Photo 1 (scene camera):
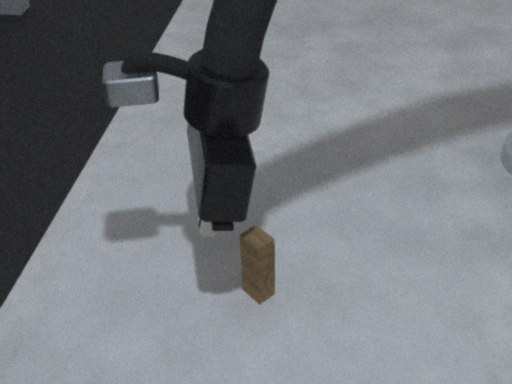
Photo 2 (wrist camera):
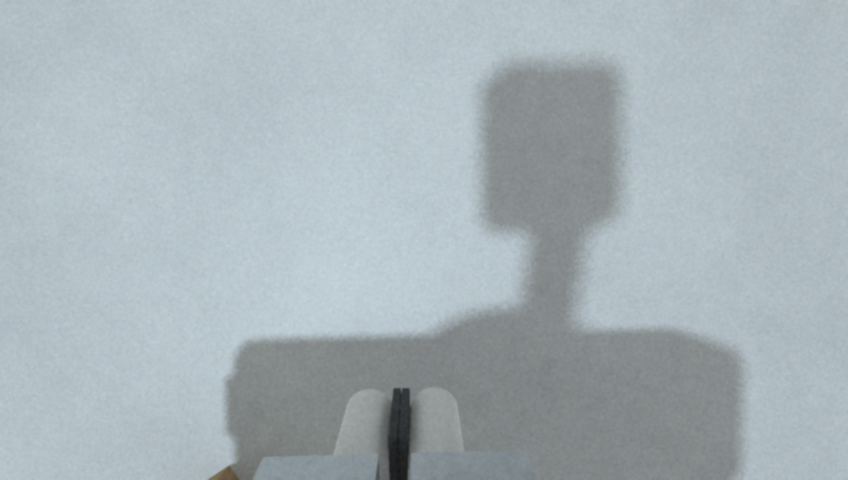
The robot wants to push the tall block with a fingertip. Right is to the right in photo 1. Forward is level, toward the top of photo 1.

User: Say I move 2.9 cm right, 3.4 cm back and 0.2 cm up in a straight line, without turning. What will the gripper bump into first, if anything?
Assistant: The tall block
